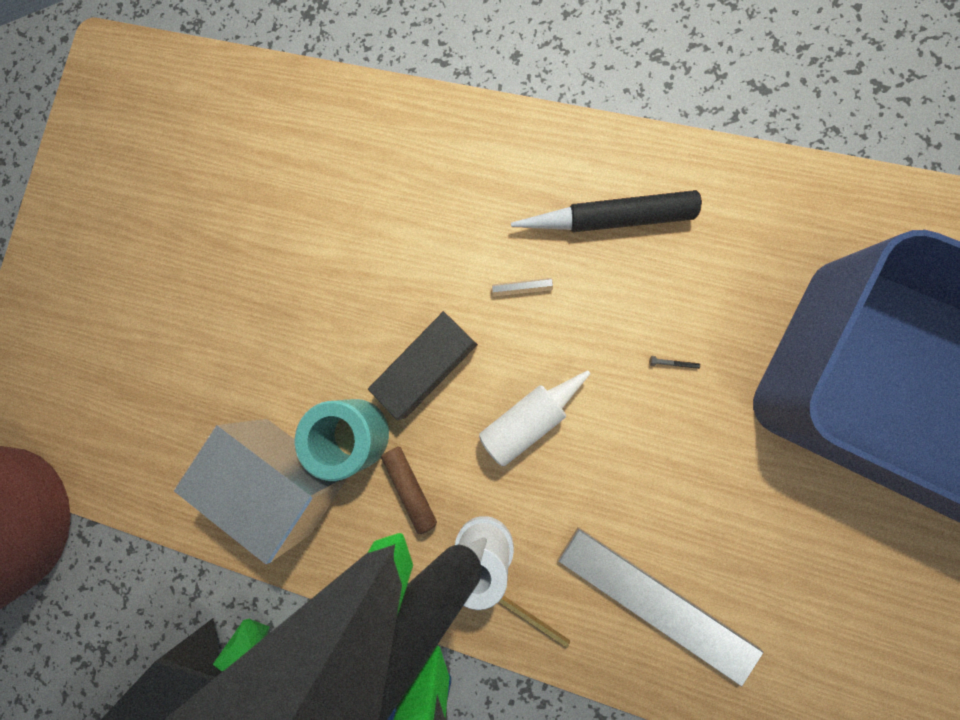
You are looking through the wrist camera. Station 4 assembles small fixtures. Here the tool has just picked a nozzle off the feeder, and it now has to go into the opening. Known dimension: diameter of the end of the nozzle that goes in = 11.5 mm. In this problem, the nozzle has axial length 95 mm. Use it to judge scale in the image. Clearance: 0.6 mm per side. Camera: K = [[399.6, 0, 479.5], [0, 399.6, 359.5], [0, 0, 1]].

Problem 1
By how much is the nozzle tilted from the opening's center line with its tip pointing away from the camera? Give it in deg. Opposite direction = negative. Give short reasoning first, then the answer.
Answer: Tip at [484, 540]
50 mm back along its center line: [440, 591]
If it were straight, that would be at [466, 611]
The difference has a component of 10.2 px towards the camera
At about 3.76 px/mm, that's 10.2 / 3.76 = 2.7 mm
Its back end leans asin(2.7 / 50) = 3° that way, so its tip points away from the camera
Final answer: 3
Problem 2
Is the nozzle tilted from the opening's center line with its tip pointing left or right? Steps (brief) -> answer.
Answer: Tip at [484, 540]
50 mm back along its center line: [440, 591]
If it were straight, that would be at [466, 611]
The difference has a component of 30.7 px left
At about 3.7 px/mm, that's 30.7 / 3.7 = 8.3 mm
Its back end leans asin(8.3 / 50) = 10° that way, so its tip points right
Final answer: right
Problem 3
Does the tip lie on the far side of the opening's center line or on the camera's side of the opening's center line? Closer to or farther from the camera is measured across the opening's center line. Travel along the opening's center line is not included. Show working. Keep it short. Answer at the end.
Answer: Tip at [484, 540], opening at [476, 578]
Gap along the axis ≈ 19.1 mm
Pushed straight in, it lands at [488, 523]
Its miss has a component of 56.1 px towards the camera
Scale that way ≈ 2.31 px/mm
Offset = 56.1 / 2.31 = 24.3 mm
Final answer: camera's side
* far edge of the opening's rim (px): [473, 593]
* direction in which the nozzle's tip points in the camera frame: [0.25, 0.15, 0.96]
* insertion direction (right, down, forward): [0.10, 0.06, 0.99]
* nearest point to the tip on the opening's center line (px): [471, 602]
